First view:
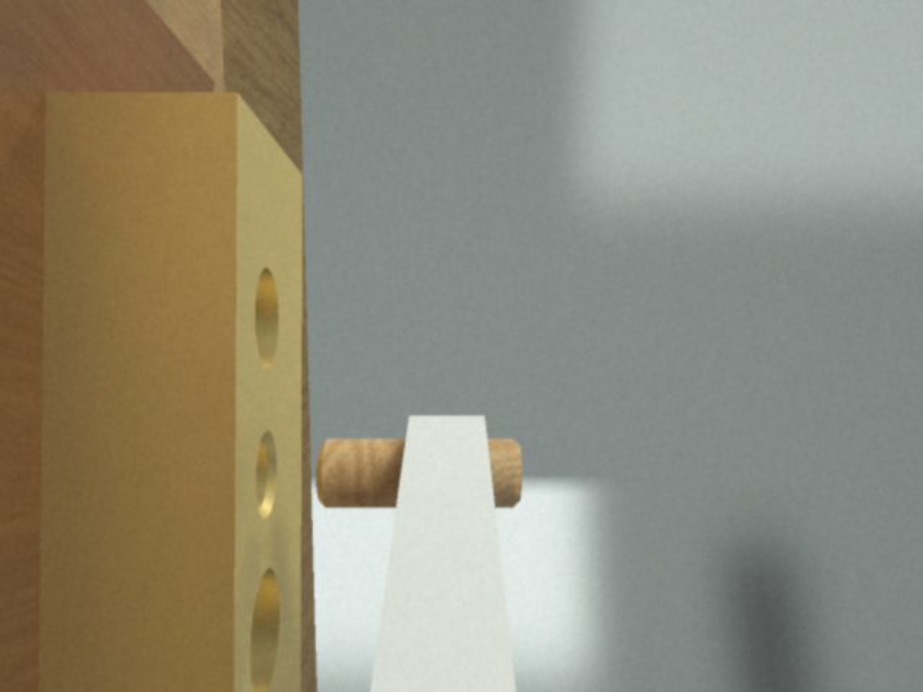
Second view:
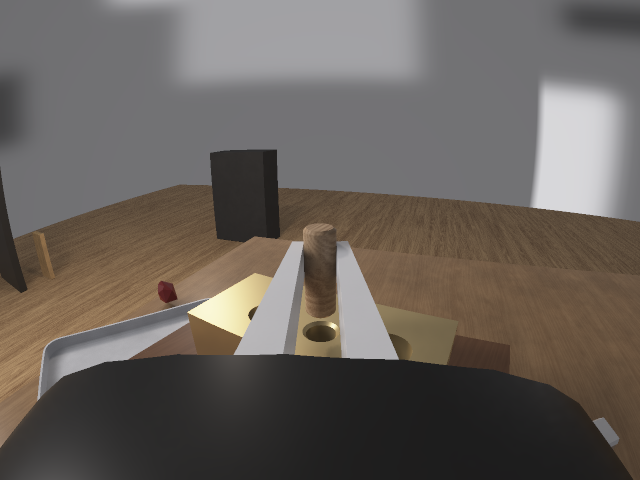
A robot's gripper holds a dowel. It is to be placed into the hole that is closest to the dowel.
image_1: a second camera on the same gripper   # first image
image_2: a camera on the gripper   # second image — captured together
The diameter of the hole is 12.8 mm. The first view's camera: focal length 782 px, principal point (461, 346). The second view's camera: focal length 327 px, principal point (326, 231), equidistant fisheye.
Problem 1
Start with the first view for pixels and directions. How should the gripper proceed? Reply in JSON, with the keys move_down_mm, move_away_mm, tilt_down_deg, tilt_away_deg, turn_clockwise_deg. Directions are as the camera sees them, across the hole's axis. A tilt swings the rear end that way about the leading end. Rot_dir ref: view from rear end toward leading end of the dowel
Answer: {"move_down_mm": 0.0, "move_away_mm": -0.1, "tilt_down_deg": 0, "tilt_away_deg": 0, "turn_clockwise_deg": 0}

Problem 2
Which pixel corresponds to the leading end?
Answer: (320, 473)

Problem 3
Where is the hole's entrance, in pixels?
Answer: (266, 473)

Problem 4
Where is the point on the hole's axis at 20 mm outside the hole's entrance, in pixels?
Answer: (379, 473)

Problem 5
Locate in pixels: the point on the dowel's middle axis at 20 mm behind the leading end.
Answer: (432, 473)

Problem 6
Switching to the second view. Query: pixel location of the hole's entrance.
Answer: (321, 331)

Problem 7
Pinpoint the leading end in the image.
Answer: (320, 311)

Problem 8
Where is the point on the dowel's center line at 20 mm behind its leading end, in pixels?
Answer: (320, 266)

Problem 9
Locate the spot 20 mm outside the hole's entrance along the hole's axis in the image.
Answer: (320, 289)

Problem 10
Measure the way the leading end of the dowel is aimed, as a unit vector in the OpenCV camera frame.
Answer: [0.00, 0.95, 0.31]

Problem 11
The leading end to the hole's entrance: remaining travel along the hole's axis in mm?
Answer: 9.6 mm

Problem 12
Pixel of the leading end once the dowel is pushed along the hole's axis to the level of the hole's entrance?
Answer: (321, 330)

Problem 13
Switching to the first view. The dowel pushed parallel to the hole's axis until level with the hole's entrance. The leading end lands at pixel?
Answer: (266, 473)
